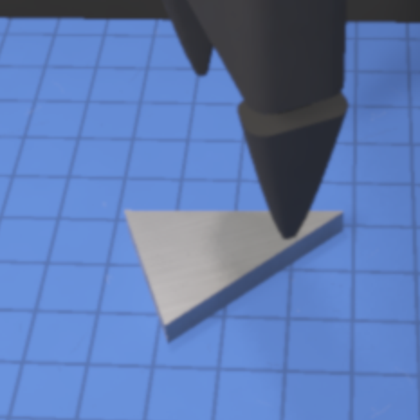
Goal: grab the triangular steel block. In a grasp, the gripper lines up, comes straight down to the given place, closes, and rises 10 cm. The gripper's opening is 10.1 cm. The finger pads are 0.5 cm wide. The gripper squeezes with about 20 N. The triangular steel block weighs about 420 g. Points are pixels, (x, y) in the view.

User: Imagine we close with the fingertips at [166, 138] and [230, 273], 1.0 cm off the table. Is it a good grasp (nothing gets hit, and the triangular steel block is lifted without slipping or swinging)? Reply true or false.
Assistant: false
